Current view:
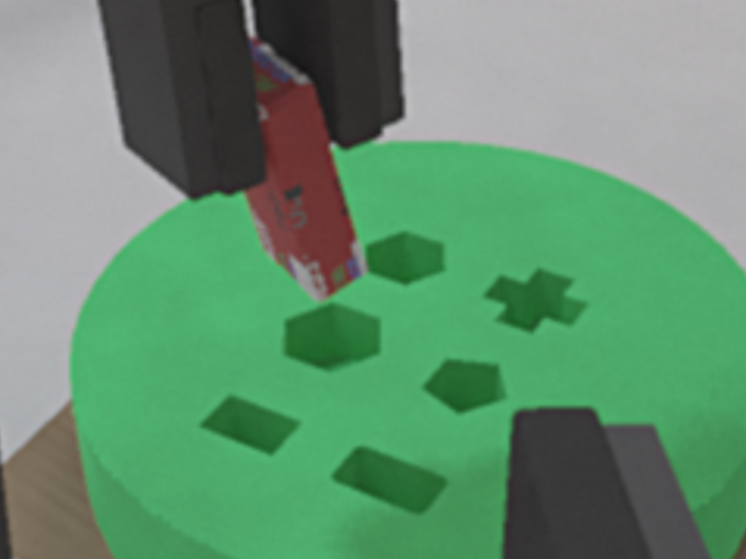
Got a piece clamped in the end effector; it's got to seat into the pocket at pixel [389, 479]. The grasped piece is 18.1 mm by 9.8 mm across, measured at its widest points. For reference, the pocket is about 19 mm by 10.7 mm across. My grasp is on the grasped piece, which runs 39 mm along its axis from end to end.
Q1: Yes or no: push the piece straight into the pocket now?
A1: No. Swing the piece's tail end 11 degrees to the right and 8 degrees away from the viewer, pivoting on its tip. Twist it 26 degrees anticlockwise, as seen from its tail end. Move the piece 11.3 mm to the right and 2.7 mm toward the viewer. Then slide it straight in.

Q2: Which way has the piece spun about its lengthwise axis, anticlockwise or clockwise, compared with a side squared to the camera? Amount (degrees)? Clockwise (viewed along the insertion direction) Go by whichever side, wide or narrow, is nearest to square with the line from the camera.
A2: 21 degrees anticlockwise
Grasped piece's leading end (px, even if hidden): (315, 262)
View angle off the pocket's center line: 46 degrees
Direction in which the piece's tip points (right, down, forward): [0.26, 0.63, 0.74]
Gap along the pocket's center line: 45.8 mm
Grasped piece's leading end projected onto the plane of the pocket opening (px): (325, 470)
